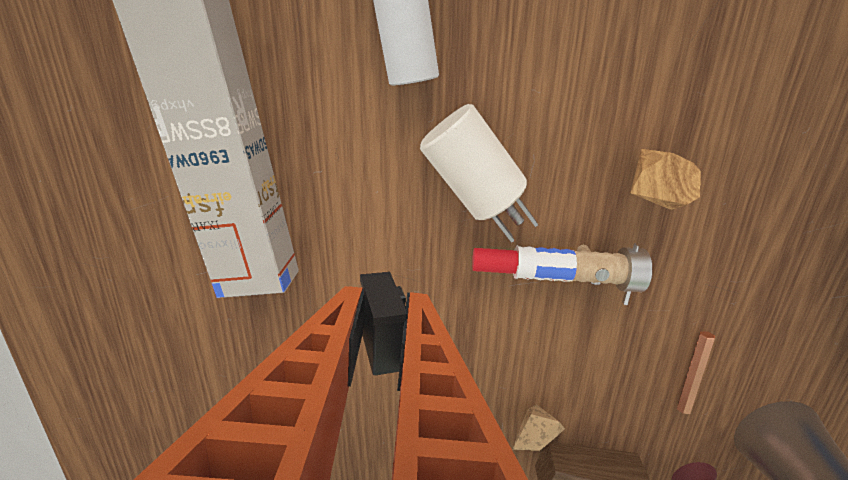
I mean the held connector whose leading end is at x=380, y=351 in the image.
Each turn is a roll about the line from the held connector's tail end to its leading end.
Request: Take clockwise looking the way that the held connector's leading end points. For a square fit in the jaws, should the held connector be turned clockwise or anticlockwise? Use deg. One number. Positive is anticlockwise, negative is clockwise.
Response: -18
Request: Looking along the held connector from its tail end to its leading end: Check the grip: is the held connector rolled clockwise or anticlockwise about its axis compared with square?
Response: anticlockwise
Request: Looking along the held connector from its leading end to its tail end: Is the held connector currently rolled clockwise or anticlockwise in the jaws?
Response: clockwise
